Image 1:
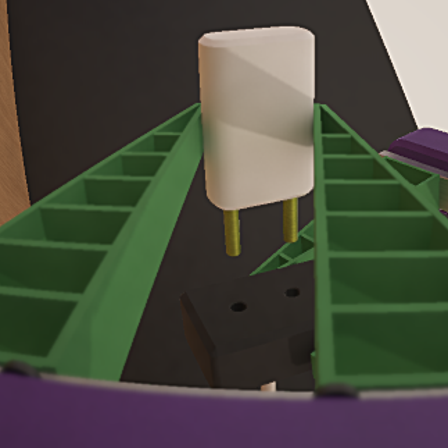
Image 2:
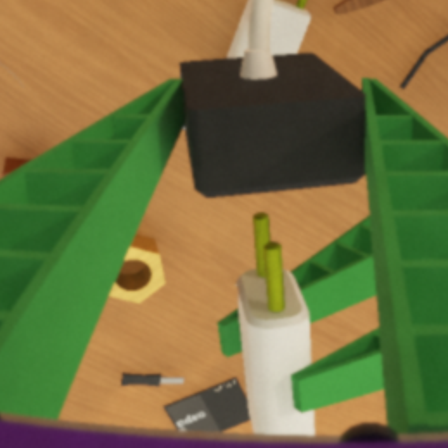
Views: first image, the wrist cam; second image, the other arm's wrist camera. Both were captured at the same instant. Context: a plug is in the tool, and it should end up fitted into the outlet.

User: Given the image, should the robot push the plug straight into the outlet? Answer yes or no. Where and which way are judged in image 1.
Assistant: Yes. It's lined up and straight, so guide it straight in.

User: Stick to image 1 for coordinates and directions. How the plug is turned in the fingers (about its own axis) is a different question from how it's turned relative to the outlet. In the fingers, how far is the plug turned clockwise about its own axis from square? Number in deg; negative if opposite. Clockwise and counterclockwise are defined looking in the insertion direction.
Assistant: -27
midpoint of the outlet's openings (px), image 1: x=265, y=299
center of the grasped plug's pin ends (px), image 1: x=262, y=247
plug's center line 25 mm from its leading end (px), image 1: x=259, y=172
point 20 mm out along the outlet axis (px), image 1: x=263, y=246
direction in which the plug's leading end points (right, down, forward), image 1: [-0.01, 0.94, 0.35]
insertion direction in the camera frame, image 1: [0.00, 0.94, 0.35]
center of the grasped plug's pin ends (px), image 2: x=266, y=228
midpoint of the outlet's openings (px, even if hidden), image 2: x=262, y=153
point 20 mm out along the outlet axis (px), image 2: x=266, y=229
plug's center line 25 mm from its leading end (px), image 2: x=272, y=314
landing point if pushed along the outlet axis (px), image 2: x=262, y=153
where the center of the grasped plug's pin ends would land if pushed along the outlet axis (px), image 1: x=264, y=299
